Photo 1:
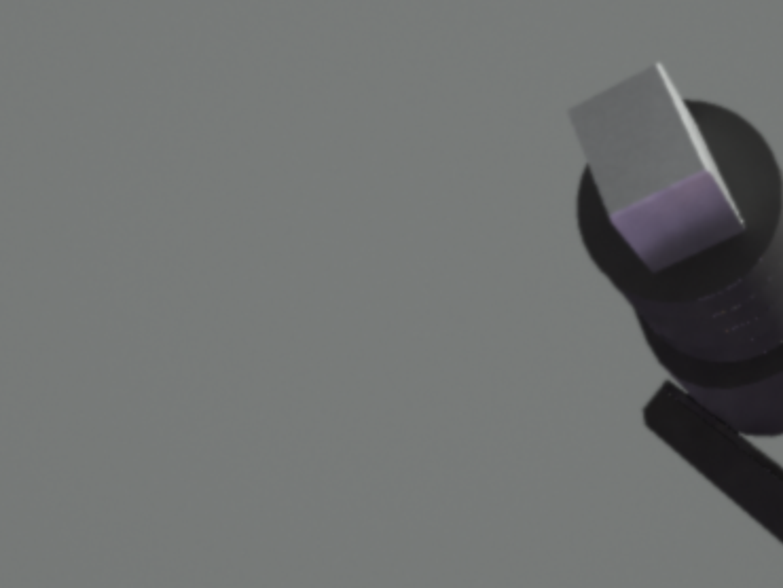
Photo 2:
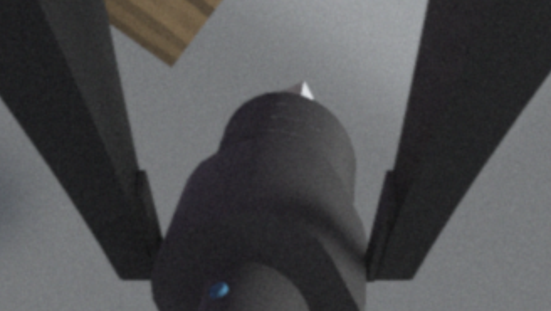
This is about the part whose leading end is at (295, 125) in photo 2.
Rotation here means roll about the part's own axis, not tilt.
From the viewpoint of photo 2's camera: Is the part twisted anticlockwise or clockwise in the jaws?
Anticlockwise
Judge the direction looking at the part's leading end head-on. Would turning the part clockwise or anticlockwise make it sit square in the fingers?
Anticlockwise
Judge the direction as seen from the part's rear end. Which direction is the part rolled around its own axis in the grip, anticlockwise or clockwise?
Anticlockwise
